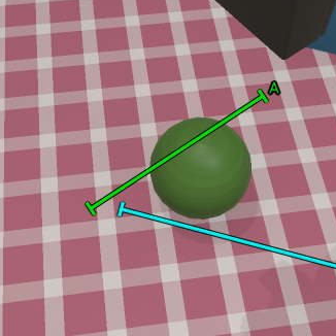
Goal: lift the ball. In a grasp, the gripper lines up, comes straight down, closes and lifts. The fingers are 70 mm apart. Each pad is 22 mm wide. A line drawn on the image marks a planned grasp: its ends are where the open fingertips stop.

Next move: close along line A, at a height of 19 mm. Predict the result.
It's held firmly, and lifts cleanly.
